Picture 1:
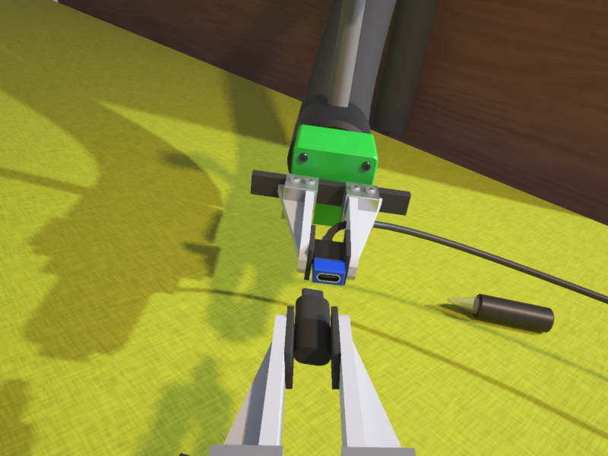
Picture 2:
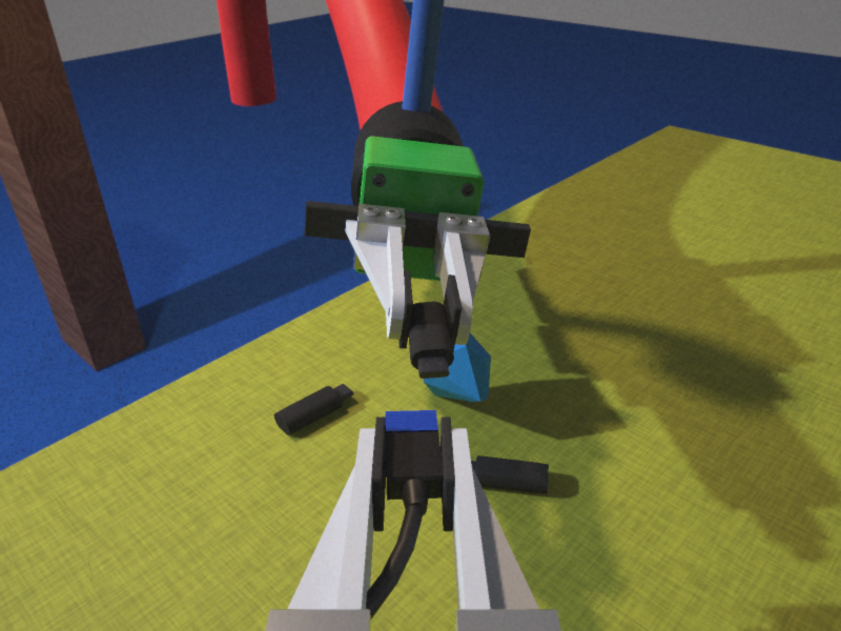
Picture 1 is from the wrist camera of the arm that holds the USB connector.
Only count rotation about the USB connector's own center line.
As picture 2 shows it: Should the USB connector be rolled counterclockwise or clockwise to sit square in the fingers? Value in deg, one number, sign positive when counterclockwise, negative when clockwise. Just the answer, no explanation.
-11
